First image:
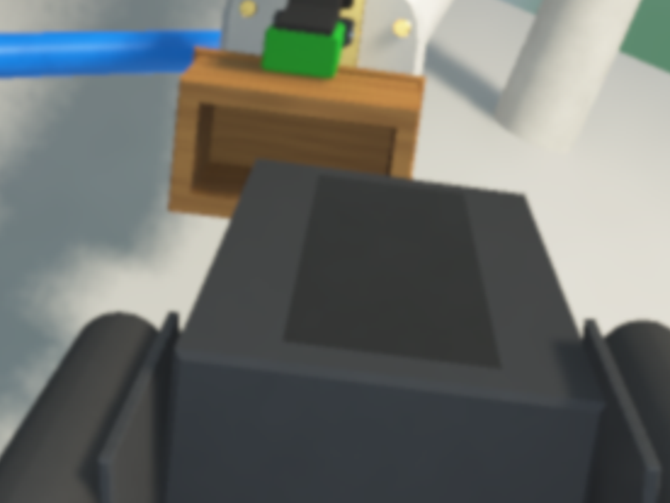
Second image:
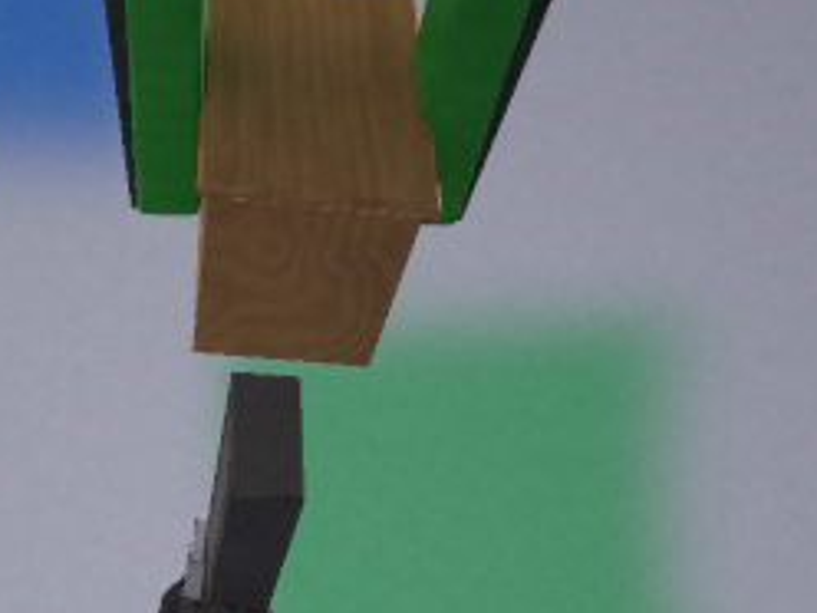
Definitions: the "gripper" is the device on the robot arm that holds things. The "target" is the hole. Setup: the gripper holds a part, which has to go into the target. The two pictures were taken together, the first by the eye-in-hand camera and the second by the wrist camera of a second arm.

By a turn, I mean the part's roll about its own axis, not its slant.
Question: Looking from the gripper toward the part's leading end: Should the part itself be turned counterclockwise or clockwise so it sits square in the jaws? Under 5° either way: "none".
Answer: Counterclockwise
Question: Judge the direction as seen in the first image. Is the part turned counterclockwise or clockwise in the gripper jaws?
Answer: Clockwise
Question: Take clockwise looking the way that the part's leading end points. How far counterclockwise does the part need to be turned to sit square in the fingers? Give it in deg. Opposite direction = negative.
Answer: 7
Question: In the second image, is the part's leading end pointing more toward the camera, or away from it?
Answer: Toward
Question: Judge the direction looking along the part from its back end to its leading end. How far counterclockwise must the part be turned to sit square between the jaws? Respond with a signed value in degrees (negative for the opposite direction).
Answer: 7
